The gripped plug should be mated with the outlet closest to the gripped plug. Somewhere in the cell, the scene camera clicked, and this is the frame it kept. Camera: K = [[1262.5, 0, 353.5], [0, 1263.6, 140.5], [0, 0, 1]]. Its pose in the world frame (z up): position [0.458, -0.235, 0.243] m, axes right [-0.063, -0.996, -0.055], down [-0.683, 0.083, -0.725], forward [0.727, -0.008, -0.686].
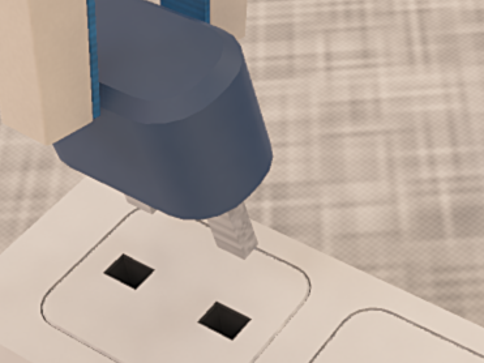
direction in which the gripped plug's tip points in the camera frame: [0.16, 0.68, 0.72]
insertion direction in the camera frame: [0.06, 0.73, 0.69]
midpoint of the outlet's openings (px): [175, 295]
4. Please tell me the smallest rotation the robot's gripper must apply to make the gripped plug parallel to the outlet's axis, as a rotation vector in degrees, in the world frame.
[6, 3, 0]
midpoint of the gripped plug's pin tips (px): [192, 224]
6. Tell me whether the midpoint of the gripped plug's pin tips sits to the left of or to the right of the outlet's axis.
right
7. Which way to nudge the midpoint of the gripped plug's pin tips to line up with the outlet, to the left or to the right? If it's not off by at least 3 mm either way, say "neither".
left
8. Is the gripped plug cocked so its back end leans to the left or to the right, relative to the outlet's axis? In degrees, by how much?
left, 7°
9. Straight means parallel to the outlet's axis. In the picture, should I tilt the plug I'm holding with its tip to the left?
Yes
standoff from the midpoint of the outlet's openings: 7 mm
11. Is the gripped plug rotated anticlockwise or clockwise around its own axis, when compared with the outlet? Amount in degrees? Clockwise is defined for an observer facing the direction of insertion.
clockwise, 2°
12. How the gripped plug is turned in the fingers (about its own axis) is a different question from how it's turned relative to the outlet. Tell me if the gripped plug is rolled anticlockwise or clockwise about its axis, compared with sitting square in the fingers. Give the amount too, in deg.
clockwise, 1°
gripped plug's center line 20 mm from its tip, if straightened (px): [175, 144]
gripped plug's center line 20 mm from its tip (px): [162, 149]
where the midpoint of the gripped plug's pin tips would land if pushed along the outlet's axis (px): [197, 252]
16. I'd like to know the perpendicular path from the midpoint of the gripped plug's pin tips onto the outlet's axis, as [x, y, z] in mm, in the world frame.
[-9.9, 3.7, 0.0]
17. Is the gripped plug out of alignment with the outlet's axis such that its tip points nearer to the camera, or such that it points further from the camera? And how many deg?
further, 1°
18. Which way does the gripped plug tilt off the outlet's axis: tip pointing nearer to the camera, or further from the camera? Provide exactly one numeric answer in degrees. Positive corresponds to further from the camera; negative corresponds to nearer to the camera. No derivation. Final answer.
+1
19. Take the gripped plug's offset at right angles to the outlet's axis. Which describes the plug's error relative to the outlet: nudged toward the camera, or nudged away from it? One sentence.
It's nudged away from the camera.
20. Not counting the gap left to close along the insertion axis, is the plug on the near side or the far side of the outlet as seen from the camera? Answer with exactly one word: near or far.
far
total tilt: 7°
